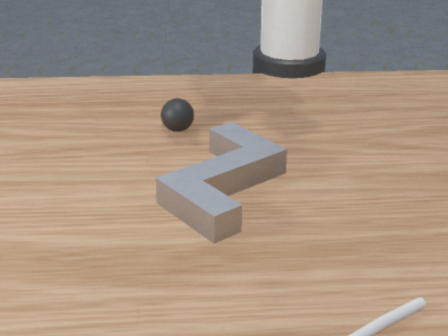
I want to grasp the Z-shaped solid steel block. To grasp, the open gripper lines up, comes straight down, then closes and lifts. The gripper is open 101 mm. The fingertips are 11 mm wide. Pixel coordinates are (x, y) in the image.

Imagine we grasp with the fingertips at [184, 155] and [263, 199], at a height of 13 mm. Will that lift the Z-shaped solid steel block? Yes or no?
Yes
